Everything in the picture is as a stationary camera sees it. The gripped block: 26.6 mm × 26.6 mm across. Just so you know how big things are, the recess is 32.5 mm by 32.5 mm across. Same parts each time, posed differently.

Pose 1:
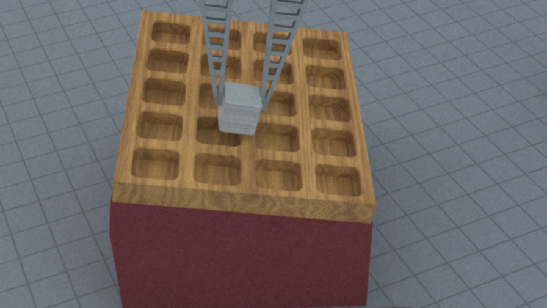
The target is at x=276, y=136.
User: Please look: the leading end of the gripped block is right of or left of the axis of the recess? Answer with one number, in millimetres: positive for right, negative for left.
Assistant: -31.4
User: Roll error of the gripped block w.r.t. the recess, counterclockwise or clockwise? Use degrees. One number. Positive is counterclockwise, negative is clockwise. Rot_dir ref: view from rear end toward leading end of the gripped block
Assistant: 4
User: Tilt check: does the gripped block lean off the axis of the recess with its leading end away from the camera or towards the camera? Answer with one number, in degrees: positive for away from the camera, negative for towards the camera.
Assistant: -2
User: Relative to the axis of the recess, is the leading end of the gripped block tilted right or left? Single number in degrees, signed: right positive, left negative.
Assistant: -5
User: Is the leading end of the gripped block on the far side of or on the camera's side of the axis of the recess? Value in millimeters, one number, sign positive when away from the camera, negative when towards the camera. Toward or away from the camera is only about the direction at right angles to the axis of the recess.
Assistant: 0.1
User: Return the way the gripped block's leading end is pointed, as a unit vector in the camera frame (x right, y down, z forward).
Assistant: [-0.22, 0.77, 0.59]

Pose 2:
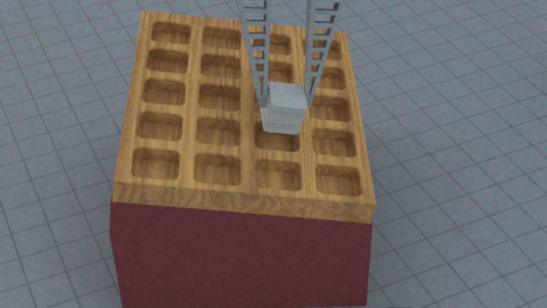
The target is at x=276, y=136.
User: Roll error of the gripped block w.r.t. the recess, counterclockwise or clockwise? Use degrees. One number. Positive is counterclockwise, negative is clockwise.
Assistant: 6
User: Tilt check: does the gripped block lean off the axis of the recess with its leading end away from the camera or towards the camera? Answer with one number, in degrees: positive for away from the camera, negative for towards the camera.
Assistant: 4
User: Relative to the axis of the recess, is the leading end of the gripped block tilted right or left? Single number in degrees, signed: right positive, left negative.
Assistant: -6
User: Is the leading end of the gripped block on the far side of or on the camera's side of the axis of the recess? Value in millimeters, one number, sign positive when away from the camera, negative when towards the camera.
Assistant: 3.3
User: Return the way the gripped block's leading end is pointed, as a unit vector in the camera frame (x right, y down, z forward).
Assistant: [-0.24, 0.71, 0.67]

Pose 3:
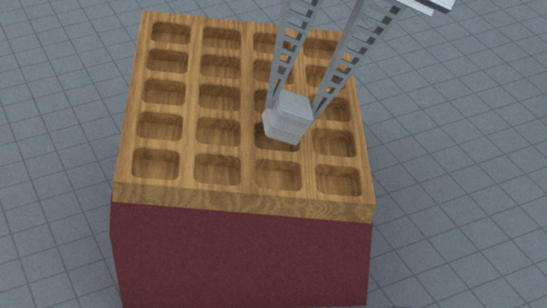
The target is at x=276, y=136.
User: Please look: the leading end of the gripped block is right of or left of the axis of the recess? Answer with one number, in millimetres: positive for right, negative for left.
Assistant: 0.9
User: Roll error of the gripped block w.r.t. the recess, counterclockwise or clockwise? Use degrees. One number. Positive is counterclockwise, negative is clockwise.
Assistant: 6
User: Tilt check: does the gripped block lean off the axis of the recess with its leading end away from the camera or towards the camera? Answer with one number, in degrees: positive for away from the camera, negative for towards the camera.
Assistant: -3
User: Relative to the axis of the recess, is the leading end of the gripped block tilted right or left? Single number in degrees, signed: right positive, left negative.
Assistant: -19
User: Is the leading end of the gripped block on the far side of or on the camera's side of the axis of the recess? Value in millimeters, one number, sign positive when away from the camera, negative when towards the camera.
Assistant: -0.2
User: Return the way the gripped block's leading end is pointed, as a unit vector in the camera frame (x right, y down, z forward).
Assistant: [-0.46, 0.70, 0.55]

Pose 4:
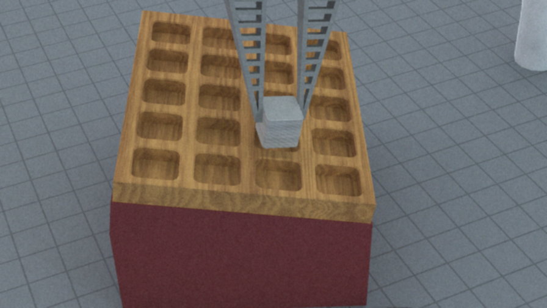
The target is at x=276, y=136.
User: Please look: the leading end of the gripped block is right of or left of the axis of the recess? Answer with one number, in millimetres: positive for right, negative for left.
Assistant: -0.4
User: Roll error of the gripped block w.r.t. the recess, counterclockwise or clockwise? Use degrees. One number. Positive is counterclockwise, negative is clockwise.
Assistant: 12
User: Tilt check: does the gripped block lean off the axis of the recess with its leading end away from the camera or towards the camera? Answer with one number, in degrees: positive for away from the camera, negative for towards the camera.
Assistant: 2
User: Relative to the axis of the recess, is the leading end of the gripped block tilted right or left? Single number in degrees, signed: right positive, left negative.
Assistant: -1
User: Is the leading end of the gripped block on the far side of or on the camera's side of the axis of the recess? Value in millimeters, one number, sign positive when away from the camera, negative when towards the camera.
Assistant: -12.7
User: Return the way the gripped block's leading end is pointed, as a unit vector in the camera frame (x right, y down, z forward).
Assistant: [-0.15, 0.74, 0.65]

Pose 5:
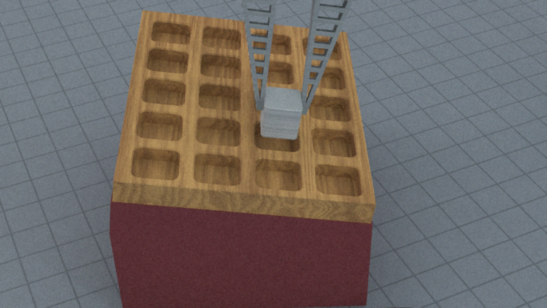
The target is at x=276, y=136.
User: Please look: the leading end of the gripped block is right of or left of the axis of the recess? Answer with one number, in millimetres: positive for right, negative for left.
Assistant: 0.0
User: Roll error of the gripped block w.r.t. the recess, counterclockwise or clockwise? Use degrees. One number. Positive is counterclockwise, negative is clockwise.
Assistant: 0
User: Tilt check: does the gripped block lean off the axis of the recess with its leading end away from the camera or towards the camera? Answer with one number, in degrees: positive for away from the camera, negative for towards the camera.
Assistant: 0
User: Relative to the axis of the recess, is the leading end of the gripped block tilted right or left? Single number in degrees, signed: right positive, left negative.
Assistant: 0
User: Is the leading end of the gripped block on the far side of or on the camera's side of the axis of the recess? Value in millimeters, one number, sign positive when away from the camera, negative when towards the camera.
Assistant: 0.0
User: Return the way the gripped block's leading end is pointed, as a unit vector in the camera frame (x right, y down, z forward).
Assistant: [-0.14, 0.77, 0.62]

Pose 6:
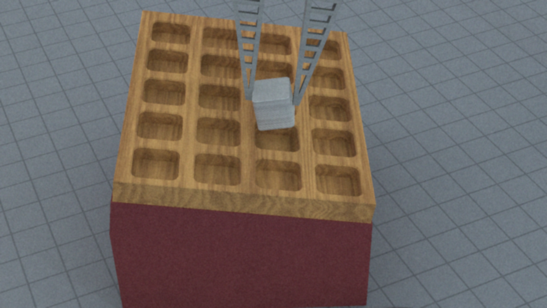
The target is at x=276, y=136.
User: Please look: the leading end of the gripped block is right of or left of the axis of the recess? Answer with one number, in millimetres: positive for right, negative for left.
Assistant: -2.4
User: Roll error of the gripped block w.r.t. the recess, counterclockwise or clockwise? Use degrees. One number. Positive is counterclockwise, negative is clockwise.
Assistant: -3
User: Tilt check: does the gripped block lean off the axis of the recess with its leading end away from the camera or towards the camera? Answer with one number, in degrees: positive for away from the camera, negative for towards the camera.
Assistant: 2
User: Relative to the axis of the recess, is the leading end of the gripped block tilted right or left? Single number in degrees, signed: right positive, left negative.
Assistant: 17
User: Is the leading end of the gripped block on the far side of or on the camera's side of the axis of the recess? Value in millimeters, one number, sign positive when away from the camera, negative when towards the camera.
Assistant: 1.8
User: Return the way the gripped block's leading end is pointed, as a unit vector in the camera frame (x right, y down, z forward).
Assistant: [0.16, 0.76, 0.63]

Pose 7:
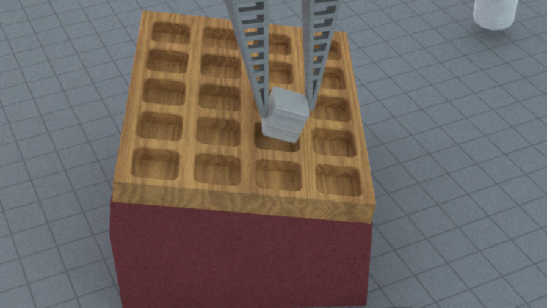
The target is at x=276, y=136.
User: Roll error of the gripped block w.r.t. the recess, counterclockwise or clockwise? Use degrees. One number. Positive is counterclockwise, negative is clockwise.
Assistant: 2
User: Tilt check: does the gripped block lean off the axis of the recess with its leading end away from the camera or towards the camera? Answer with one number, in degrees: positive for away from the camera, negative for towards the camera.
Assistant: -2
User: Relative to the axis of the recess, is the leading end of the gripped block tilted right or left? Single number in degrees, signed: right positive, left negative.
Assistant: -12
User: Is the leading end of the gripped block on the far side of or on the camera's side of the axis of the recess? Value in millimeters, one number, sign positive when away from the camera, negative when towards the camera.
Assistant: -0.7
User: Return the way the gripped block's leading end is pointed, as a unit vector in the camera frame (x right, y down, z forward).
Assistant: [-0.35, 0.74, 0.58]
